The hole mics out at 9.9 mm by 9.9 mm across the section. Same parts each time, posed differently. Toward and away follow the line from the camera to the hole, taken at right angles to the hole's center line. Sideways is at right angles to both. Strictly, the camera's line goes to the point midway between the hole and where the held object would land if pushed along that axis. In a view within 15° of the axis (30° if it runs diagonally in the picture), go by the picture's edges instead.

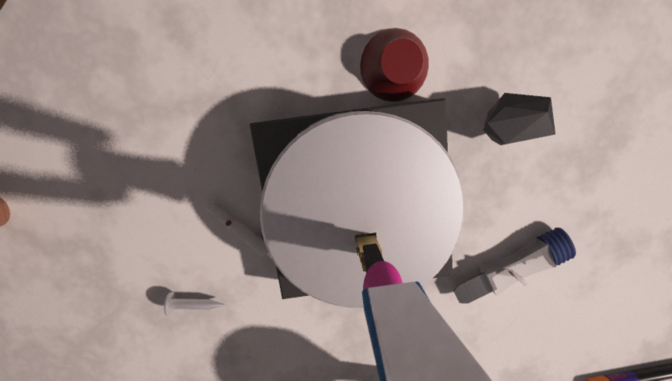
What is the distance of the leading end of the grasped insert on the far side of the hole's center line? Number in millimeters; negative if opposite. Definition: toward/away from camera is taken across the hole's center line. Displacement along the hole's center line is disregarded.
0
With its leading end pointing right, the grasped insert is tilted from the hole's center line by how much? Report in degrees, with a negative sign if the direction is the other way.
0
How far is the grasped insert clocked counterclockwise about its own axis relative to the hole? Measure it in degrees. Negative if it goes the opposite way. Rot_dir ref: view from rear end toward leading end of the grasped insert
0
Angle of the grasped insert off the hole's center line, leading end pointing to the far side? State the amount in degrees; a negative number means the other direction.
0
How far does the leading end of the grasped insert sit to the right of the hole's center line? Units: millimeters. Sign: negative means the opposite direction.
0
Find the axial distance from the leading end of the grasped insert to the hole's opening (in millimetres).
1 mm

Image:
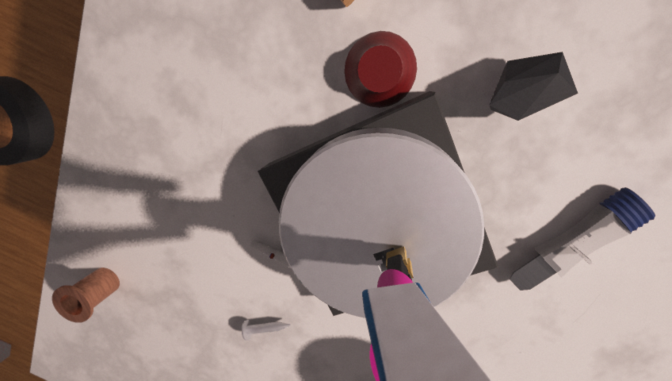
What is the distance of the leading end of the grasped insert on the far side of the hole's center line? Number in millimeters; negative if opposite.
-2
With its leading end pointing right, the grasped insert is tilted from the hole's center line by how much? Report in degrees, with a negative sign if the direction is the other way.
+2
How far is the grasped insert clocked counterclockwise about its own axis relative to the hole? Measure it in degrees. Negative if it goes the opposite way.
+1
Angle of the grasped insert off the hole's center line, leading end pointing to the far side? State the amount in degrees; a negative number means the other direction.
+9
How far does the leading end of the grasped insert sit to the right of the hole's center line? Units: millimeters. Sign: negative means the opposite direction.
+6
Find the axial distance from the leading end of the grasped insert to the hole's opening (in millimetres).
1 mm

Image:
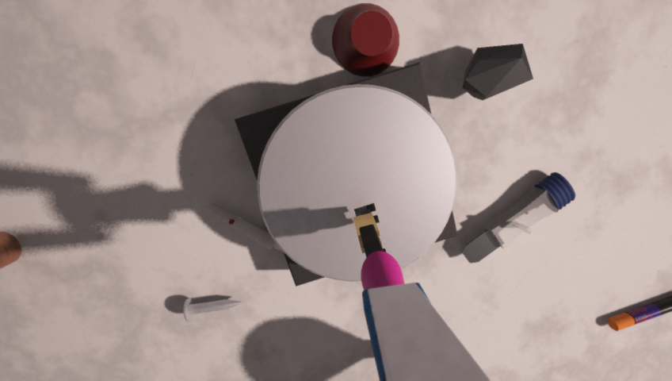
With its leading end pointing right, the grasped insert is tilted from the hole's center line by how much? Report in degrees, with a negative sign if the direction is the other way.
+5
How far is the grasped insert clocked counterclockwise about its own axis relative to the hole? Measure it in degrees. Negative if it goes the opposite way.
-2
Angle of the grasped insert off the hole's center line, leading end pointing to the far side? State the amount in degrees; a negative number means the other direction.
-8
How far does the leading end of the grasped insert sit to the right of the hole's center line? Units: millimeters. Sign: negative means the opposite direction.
-2
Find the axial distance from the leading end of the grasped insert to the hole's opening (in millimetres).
8 mm

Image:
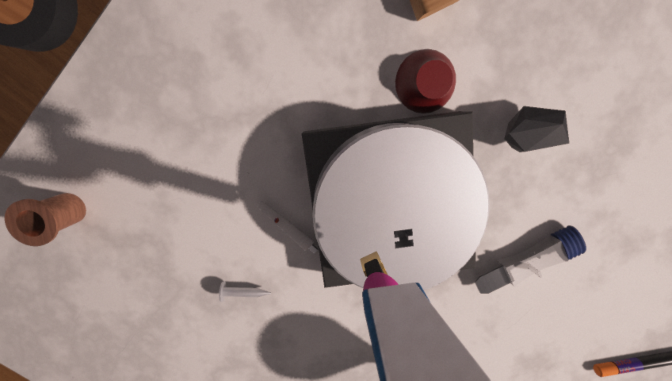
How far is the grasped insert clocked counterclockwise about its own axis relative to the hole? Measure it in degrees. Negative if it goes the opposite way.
+18
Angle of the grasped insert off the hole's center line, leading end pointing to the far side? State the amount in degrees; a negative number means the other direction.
+7
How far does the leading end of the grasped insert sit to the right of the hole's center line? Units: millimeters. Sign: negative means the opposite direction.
-19
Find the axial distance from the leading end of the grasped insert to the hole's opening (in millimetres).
23 mm

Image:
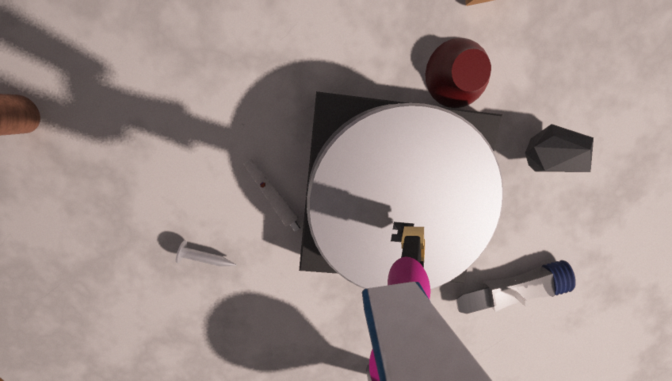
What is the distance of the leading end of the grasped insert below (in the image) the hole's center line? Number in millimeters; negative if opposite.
-3
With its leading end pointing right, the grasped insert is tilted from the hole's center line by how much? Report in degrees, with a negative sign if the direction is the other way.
+19
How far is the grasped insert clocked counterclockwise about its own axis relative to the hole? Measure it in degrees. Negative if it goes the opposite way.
+14
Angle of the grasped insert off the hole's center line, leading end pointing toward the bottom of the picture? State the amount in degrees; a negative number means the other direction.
-5
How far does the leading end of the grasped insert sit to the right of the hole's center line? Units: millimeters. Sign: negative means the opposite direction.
+3
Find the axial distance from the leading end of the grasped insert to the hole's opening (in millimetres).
10 mm

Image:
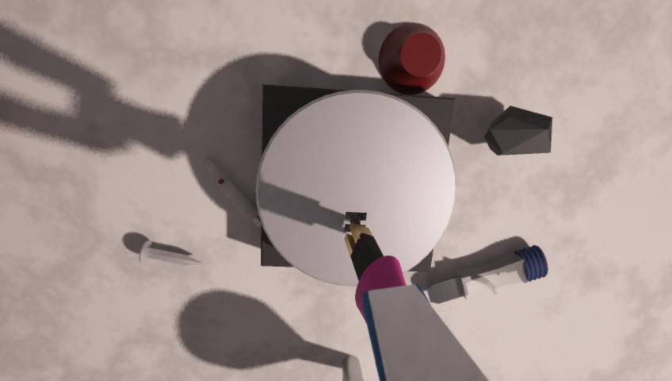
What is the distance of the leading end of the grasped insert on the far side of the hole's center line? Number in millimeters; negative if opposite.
+3
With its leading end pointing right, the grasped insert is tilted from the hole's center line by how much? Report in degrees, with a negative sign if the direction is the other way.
-3
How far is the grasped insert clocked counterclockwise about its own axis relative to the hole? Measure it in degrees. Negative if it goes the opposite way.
-18
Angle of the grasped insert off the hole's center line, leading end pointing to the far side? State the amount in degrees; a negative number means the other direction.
-6
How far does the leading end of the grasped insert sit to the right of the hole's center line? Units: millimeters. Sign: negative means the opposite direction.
-1
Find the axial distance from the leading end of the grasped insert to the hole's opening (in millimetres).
6 mm

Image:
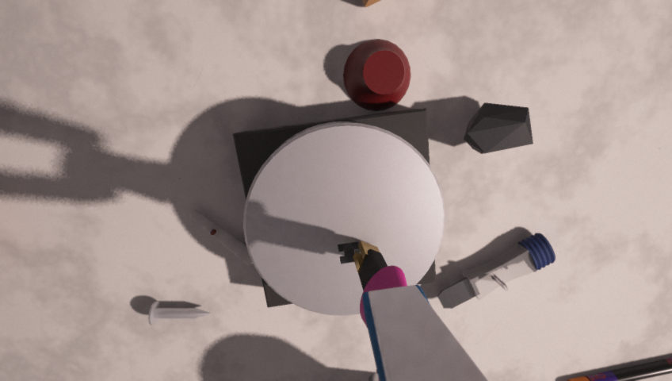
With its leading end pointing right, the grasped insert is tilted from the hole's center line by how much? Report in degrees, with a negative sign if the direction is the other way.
0
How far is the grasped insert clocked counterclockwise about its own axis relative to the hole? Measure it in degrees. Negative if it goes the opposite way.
-30
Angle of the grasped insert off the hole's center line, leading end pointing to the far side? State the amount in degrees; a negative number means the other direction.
+3
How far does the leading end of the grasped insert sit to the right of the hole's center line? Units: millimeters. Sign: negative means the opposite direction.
+7
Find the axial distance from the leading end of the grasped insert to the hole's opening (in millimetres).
2 mm

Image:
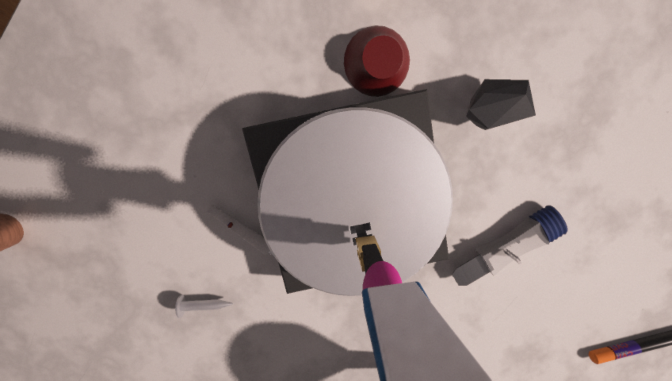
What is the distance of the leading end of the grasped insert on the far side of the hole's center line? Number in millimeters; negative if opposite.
+2
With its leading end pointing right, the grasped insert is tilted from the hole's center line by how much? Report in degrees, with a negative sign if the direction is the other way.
0
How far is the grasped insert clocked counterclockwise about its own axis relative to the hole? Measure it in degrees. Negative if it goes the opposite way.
-4
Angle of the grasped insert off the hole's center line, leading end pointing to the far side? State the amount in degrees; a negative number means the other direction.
0
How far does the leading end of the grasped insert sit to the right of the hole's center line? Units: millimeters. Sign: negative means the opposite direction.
0
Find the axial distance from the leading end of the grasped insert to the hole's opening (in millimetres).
9 mm
